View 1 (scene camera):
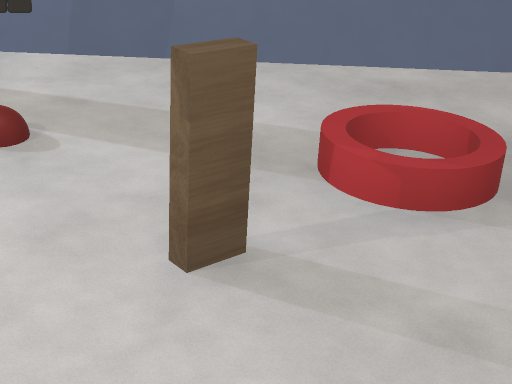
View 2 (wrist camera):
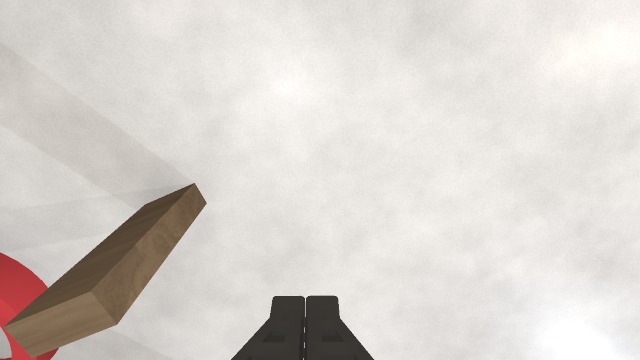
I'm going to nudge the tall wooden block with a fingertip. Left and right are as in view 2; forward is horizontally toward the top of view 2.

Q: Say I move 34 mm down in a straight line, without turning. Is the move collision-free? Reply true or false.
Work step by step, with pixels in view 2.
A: Path of the gripper's tip: (305, 306) to (307, 238)
Height above the table: 115 mm to 80 mm
Nothing is in the way.
Answer: true
